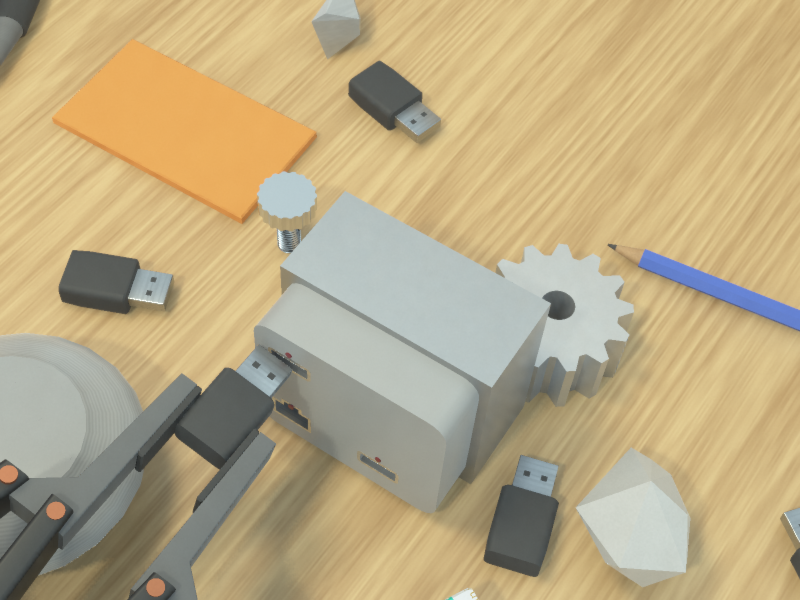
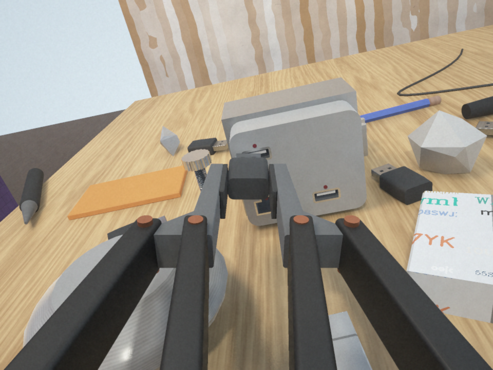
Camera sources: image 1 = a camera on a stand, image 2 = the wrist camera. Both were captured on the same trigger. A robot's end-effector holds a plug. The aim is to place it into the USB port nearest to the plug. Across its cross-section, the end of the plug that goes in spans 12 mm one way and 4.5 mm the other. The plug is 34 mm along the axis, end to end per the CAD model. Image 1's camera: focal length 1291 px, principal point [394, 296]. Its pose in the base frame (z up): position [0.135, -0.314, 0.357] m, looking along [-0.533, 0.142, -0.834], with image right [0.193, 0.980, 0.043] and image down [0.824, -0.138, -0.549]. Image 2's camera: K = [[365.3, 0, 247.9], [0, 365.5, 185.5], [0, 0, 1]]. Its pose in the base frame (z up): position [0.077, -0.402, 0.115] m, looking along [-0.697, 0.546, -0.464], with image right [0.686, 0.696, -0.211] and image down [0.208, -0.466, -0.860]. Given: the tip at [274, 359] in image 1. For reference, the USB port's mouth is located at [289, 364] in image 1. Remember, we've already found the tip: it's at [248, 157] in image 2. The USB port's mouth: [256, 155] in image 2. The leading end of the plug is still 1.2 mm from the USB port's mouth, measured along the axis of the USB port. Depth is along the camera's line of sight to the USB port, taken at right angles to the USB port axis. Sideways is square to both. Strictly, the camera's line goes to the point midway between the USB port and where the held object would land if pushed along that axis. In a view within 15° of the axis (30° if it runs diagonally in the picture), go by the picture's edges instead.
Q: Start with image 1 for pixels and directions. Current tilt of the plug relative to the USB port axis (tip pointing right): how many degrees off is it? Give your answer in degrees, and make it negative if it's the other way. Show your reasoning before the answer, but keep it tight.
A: Tip at [274, 359]
30 mm back along its center line: [208, 437]
If it were straight, that would be at [208, 439]
The difference has a component of 1.5 px left
At about 3.73 px/mm, that's 1.5 / 3.73 = 0.4 mm
Its back end leans asin(0.4 / 30) = 1° that way, so its tip points right
Final answer: 1
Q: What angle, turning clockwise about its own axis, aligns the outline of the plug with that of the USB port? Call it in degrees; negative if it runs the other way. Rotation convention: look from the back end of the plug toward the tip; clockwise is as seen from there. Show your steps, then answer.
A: Across its tip, its midline runs from [257, 346] to [291, 372]
Matched to the USB port, that would run from [257, 349] to [292, 370]
So it's rolled about 12° clockwise
Final answer: -12
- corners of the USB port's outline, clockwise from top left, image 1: [271, 349], [307, 370], [307, 379], [271, 358]
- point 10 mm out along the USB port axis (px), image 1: [268, 390]
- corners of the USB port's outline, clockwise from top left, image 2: [243, 153], [268, 148], [270, 157], [245, 162]
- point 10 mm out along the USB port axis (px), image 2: [257, 164]
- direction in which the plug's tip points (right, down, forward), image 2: [0.00, -0.44, 0.90]
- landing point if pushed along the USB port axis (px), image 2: [248, 156]
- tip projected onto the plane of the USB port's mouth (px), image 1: [277, 356]
